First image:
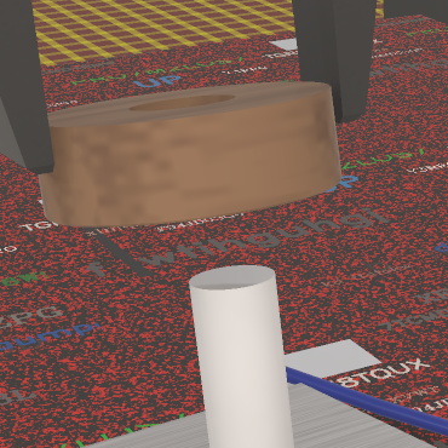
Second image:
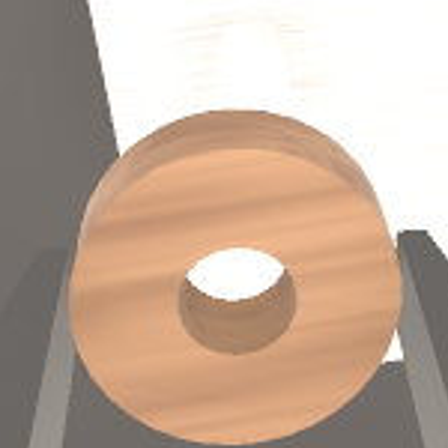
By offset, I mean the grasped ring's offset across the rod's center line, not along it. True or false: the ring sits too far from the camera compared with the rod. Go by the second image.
True

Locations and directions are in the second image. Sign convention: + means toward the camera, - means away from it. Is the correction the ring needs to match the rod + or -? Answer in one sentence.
The correction is +.

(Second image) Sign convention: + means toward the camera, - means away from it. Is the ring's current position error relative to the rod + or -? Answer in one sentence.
The error is -.

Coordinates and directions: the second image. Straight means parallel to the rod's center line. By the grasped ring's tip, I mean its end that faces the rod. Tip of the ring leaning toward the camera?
No

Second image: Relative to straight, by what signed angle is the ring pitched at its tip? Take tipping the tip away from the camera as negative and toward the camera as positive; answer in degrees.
-5°

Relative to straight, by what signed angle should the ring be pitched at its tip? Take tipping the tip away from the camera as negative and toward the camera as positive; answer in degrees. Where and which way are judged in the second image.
+5°

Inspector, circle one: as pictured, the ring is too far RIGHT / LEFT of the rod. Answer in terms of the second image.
Left

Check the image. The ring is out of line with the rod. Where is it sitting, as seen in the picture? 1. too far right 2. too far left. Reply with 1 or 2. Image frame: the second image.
2
